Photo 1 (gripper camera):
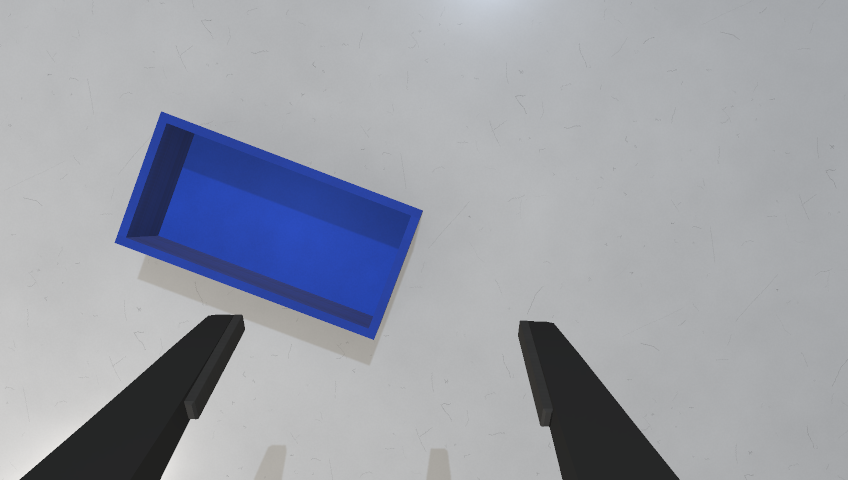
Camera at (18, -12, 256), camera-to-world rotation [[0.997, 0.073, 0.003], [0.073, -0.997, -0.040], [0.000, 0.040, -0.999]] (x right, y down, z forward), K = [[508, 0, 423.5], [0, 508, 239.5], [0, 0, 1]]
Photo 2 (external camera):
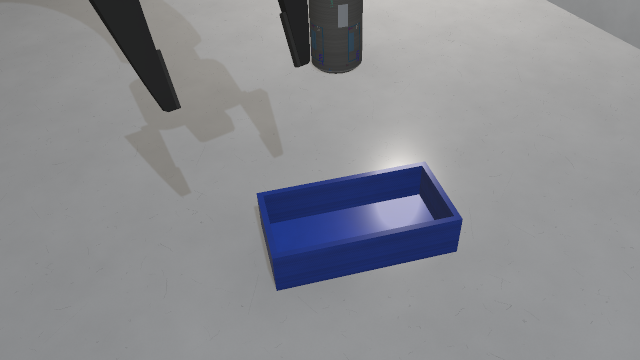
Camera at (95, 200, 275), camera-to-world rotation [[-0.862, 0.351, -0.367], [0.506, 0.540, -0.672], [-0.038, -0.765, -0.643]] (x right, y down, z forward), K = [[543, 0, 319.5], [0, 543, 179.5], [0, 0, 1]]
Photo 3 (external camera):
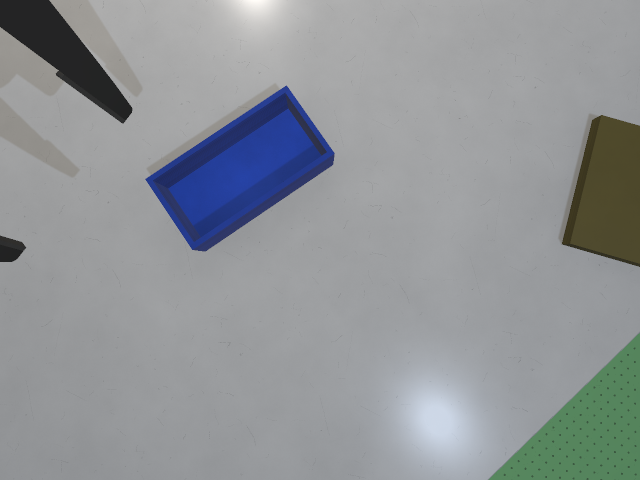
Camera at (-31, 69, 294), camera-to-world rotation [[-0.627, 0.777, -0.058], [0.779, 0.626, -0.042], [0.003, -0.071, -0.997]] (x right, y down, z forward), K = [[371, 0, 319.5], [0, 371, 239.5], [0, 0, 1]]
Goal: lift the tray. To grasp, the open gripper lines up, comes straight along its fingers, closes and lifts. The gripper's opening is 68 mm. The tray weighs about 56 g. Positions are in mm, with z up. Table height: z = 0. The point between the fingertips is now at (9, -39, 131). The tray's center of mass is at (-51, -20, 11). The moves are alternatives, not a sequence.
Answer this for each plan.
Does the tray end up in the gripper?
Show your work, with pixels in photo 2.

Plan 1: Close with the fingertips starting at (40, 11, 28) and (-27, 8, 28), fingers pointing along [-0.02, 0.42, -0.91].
Open fingertips: (250, 300) and (348, 249)
Their height above the table: 28 mm
Way in: a finger hits the tray at (346, 243).
Answer: No.

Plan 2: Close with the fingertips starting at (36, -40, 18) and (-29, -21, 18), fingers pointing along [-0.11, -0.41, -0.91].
Open fingertips: (224, 252) and (327, 230)
Their height above the table: 18 mm
Way in: clear.
The fingers overlap it by 15 mm from their tips.
Width at the pads: 3 mm
Once gripped, the pads press on it head-on.
Weight: about 56 g
Center of mass: (355, 226)
The pads can hold that.
Answer: Yes.

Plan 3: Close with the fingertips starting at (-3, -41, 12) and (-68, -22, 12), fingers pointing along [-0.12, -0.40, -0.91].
Open fingertips: (279, 233) and (375, 214)
Their height above the table: 12 mm
Way in: a finger hits the tray at (270, 226).
Answer: No.
